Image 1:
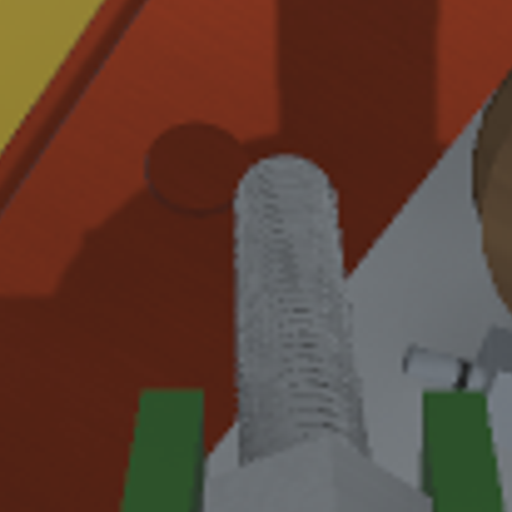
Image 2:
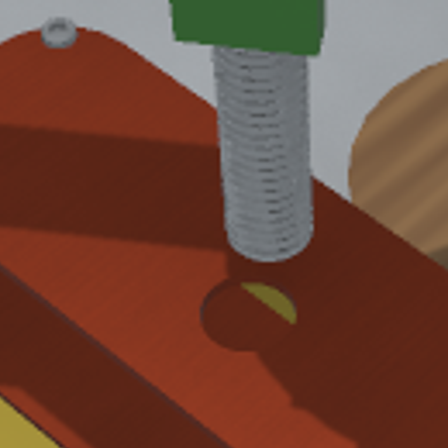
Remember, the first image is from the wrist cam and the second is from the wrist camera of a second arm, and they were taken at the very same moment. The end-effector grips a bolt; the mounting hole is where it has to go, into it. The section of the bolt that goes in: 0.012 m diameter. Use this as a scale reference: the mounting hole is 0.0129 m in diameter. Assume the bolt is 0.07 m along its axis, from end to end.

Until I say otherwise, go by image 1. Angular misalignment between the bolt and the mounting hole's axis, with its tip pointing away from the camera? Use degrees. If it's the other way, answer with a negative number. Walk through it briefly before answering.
If it were straight, the bolt would be seen about 29° from end-on
It's seen about 28° from end-on
Its rear end leans 29 - 28 = 1° toward the camera, so its tip points away from the camera
Answer: 1
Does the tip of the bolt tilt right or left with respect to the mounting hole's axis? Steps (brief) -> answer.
Tip at [284, 198]
50 mm back along its center line: [304, 473]
If it were straight, that would be at [274, 476]
The difference has a component of 29.5 px right
At about 11.42 px/mm, that's 29.5 / 11.42 = 2.6 mm
Its rear end leans asin(2.6 / 50) = 3° that way, so its tip points left
Answer: left
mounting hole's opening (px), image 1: [197, 170]
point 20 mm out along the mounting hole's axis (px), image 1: [184, 257]
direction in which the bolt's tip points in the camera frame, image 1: [-0.05, -0.33, 0.94]
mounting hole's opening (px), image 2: [248, 312]
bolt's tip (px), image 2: [269, 231]
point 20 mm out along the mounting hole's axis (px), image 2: [240, 218]
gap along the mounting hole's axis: 4.7 mm
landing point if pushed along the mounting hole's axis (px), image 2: [271, 252]
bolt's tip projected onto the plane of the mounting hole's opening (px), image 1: [285, 179]
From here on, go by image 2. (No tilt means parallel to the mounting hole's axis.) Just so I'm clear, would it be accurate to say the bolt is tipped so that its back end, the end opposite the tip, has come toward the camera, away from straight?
No
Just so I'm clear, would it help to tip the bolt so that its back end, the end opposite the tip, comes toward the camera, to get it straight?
Yes
